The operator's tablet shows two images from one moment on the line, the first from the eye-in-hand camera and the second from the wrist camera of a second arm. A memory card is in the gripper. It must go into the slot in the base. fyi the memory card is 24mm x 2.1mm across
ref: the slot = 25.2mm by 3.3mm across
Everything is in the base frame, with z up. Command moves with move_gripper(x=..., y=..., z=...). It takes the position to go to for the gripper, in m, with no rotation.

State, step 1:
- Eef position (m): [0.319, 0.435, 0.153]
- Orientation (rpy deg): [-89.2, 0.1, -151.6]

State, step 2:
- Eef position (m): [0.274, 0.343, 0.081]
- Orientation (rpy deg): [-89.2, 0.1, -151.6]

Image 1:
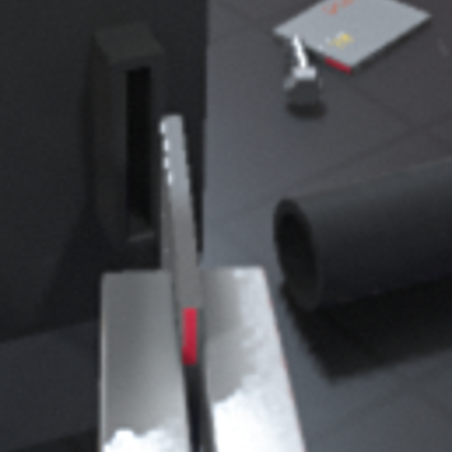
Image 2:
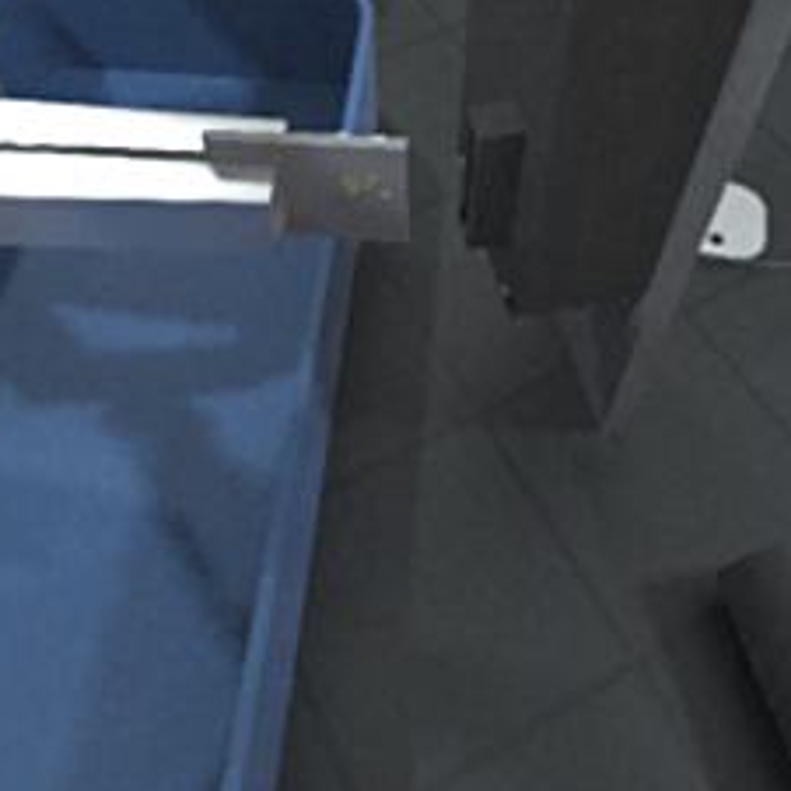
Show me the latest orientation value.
[-89.2, 0.1, -151.6]
